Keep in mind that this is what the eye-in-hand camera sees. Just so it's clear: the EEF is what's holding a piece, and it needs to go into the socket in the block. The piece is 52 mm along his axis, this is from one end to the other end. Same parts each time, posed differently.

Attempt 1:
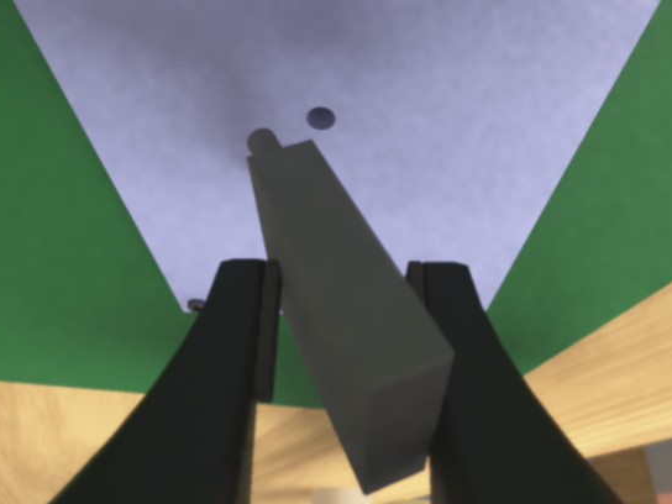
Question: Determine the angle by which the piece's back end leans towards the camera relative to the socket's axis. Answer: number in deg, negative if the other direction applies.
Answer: 14

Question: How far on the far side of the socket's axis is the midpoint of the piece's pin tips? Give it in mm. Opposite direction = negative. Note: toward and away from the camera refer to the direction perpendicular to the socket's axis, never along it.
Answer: -0.3

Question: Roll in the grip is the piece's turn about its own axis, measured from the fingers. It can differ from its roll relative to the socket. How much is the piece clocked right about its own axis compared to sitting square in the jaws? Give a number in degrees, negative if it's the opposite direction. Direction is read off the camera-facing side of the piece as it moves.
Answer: -2

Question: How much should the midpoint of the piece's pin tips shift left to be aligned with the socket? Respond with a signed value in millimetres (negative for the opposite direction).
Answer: -9.3

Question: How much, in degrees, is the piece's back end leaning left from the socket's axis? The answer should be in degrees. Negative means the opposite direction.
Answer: -22

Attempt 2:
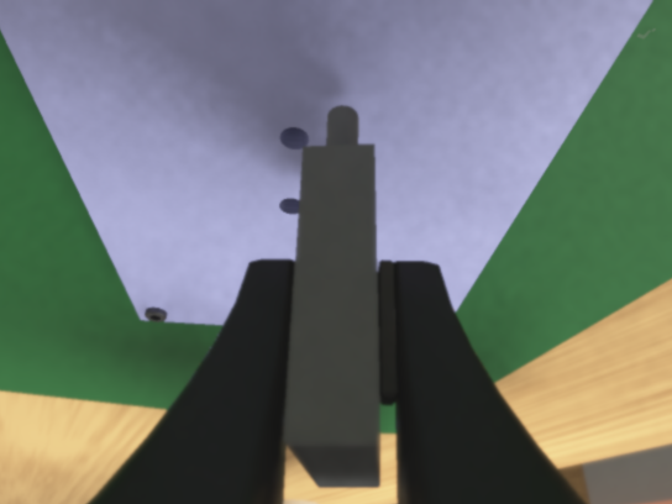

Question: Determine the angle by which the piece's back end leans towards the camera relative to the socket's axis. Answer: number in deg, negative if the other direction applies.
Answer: -2

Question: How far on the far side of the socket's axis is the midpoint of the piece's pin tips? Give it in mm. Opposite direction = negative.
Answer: -8.9

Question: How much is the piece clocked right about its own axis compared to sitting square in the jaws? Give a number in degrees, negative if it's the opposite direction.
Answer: -4

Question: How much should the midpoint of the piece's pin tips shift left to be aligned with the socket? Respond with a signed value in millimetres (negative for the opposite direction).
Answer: 9.4

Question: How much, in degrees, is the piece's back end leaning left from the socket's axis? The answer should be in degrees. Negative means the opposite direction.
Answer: 0

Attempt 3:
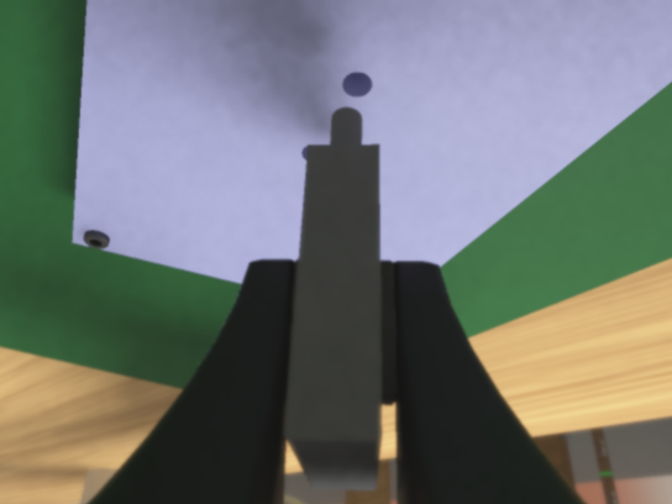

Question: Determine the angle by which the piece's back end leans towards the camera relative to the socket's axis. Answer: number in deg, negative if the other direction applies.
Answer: 0

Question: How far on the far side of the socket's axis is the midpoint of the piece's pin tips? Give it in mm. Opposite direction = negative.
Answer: -1.1

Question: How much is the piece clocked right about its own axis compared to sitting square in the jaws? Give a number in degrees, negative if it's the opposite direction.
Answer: -2

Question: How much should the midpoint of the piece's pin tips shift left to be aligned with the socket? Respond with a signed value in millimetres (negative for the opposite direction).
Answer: 2.7

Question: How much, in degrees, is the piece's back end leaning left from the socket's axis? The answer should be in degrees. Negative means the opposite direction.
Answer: 1

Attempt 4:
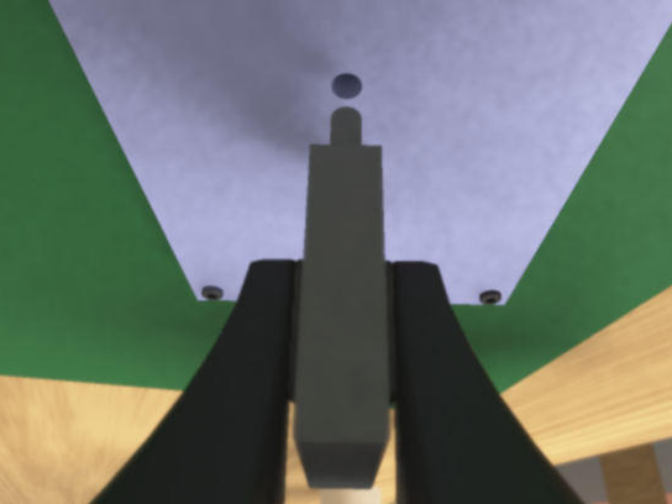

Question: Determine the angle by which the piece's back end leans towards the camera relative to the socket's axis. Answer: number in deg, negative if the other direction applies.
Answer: 0

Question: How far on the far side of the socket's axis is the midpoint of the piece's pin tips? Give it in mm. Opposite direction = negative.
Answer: 0.0

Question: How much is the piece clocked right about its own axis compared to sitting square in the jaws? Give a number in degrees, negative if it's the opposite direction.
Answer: 0

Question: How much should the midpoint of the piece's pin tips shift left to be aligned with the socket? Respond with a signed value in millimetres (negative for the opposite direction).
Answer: 0.0

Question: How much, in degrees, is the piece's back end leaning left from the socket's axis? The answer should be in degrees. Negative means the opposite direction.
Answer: 0

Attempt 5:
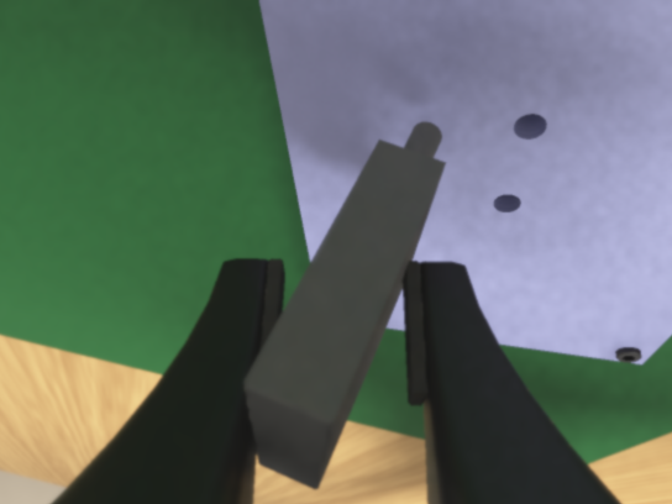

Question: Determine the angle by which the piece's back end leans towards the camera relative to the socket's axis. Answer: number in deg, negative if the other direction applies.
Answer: 4

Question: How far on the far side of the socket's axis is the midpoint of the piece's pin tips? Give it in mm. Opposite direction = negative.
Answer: -2.7

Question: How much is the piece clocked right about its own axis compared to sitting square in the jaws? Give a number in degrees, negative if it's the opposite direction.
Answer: 5

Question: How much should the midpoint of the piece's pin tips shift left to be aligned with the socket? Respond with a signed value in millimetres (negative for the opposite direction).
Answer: -17.1

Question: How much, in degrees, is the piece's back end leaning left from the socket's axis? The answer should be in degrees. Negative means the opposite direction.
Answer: 10

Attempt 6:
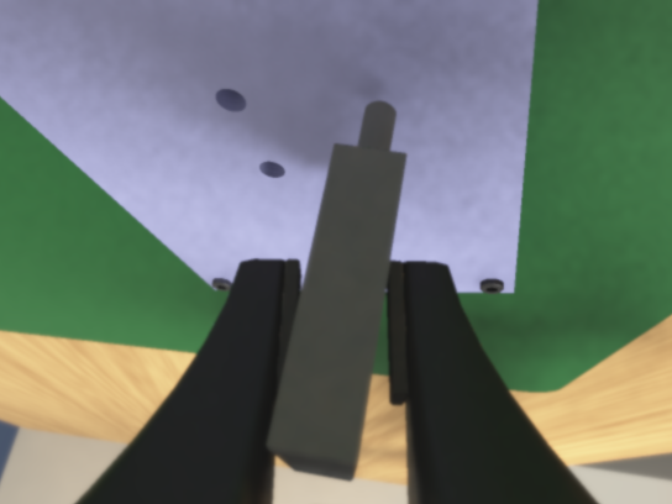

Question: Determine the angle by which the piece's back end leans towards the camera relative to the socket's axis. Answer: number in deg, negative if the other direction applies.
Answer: -1

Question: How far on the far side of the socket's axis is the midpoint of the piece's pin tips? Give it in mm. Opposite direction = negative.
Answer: -7.6

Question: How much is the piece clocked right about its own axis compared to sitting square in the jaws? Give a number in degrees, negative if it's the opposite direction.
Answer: 0

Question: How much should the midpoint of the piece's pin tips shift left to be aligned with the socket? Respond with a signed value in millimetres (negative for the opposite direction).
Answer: 21.3

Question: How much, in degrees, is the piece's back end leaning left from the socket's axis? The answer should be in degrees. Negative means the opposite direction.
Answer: 3

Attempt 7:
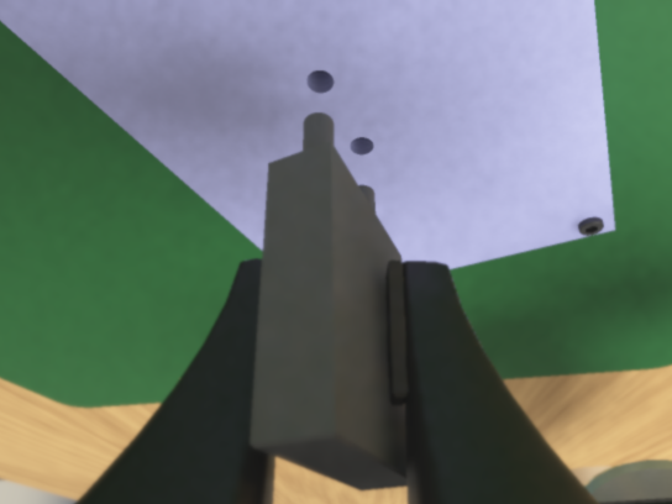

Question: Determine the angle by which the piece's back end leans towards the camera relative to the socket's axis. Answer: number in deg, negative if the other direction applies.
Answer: 1

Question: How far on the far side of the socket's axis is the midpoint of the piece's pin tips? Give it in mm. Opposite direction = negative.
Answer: -6.4

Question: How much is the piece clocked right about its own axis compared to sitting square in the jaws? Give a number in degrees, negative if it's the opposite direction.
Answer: -24

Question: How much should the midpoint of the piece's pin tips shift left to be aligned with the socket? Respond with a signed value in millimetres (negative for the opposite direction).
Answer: 0.0

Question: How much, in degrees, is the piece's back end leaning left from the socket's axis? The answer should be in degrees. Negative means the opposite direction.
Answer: -2

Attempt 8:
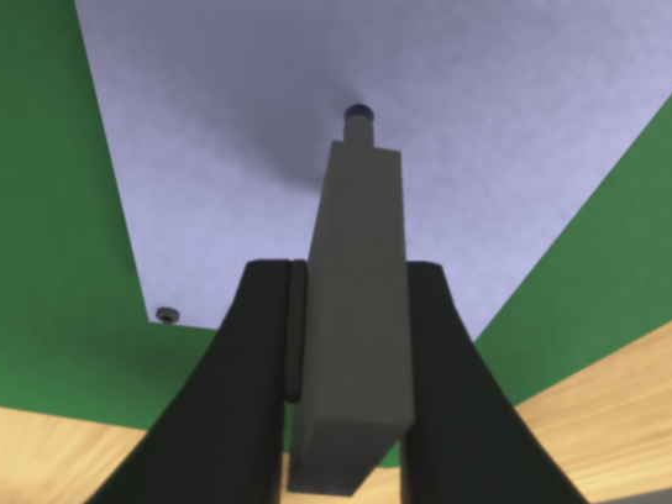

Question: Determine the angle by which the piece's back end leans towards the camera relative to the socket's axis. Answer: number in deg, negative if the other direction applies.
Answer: 0

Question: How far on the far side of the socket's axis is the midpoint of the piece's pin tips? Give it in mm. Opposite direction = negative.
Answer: 0.0

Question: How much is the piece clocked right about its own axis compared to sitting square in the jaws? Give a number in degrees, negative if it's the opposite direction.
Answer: 10

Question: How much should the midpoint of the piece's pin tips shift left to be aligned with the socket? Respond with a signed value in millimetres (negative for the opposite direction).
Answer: 0.0

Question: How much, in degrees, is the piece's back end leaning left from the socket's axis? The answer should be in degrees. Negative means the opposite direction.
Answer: 0
